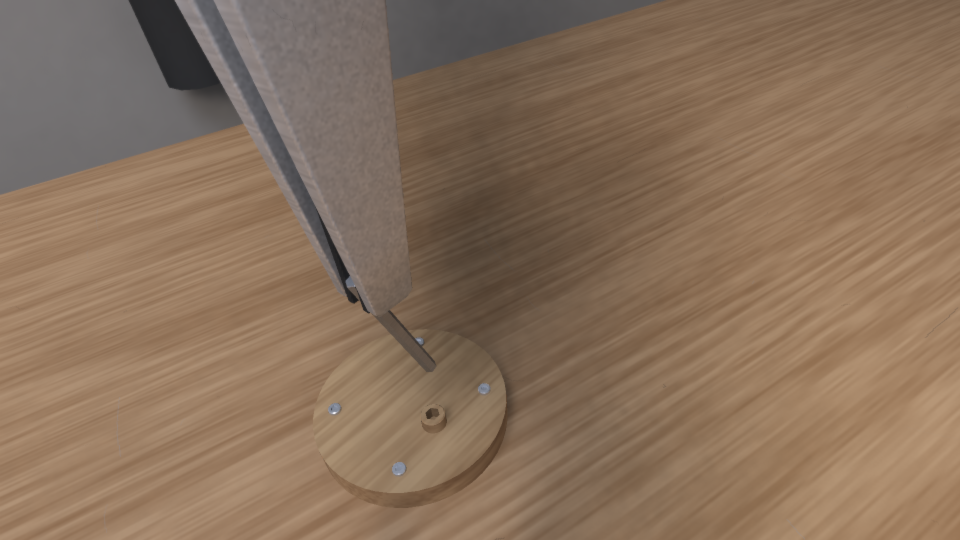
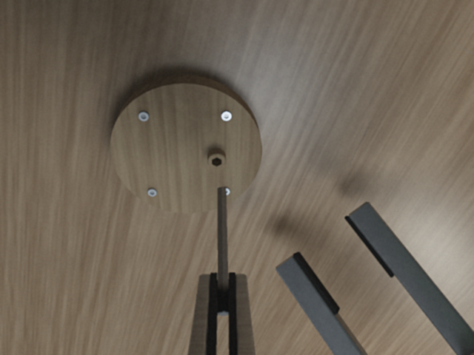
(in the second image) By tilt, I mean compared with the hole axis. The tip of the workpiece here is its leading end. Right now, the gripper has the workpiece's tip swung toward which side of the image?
Right
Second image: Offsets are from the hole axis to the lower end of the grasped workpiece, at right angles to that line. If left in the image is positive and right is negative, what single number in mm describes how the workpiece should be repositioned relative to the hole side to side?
+1.6 mm
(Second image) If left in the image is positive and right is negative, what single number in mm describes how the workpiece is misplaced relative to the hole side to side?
-1.6 mm
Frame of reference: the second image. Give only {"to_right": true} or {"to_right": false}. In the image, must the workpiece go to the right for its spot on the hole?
{"to_right": false}
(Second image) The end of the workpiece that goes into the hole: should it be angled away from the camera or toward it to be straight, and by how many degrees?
Away from the camera, 19°
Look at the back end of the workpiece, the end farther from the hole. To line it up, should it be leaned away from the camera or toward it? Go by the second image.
Toward it
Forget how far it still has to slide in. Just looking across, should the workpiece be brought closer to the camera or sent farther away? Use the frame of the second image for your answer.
farther away
